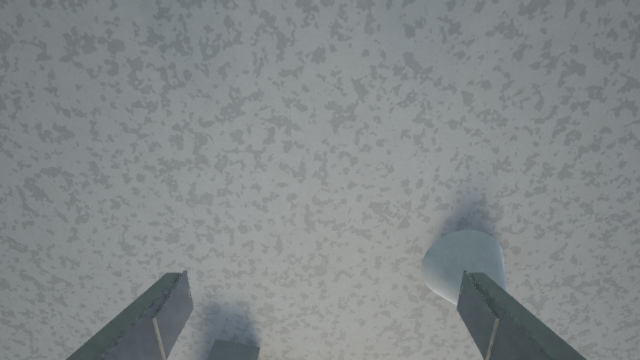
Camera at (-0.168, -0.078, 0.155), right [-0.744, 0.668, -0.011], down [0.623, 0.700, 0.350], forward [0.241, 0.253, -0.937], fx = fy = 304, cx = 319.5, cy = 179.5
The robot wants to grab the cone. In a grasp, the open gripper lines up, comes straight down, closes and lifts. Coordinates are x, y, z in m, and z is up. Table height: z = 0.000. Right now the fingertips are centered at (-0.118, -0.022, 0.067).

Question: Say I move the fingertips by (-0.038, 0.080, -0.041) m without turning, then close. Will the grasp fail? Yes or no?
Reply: No

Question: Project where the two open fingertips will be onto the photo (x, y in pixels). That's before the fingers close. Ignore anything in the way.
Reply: (389, 289) and (574, 289)

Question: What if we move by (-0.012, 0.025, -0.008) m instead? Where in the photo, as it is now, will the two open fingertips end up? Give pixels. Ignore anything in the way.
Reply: (267, 297) and (512, 297)

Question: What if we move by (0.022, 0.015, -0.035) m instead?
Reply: (214, 283) and (408, 284)

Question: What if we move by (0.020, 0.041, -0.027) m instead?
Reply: (251, 324) and (447, 325)

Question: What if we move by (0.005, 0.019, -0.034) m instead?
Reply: (241, 271) and (442, 271)

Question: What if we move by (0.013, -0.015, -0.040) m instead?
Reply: (183, 226) and (383, 226)

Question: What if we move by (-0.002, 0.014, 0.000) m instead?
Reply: (224, 309) and (486, 310)

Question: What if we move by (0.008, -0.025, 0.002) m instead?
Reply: (117, 262) and (401, 262)
